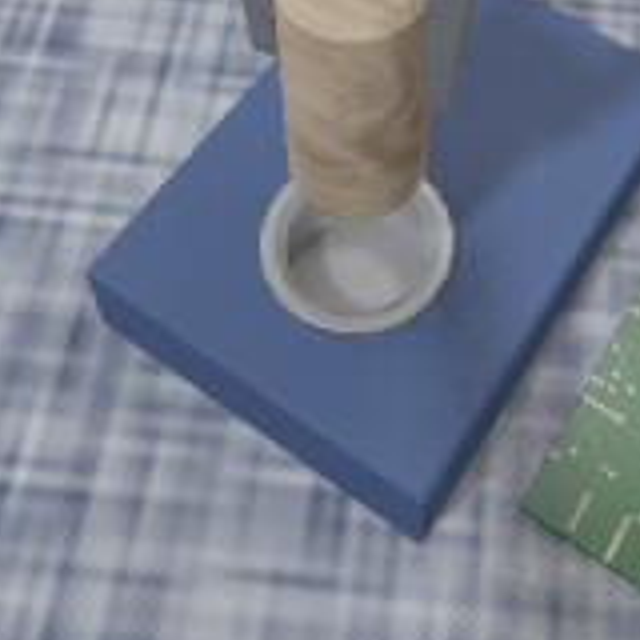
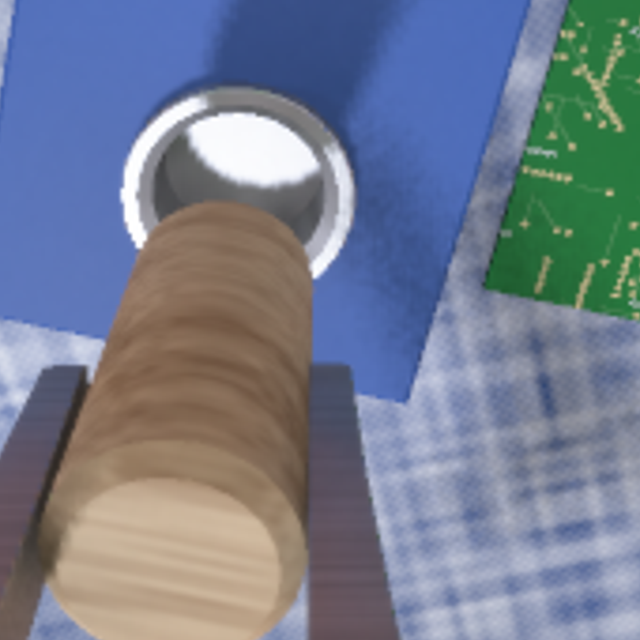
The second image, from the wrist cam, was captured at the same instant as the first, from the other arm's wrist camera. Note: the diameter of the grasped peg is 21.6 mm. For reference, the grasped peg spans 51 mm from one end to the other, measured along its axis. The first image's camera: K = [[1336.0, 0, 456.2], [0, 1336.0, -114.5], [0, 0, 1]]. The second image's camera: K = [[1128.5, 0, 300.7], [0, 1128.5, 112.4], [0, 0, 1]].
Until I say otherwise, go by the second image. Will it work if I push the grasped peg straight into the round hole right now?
Yes. It's lined up and straight, so guide it straight in.
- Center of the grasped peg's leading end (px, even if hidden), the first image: x=358, y=165
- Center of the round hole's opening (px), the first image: x=357, y=237
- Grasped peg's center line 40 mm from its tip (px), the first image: x=355, y=15
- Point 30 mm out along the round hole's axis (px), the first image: x=357, y=146
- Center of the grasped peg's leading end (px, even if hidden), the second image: x=224, y=276
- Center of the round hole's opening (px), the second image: x=237, y=201
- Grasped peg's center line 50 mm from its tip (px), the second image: x=170, y=564
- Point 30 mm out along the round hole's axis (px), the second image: x=220, y=302
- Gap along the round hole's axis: 23.8 mm
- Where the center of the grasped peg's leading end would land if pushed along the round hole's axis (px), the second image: x=237, y=199
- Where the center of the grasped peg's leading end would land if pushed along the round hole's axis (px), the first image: x=358, y=236
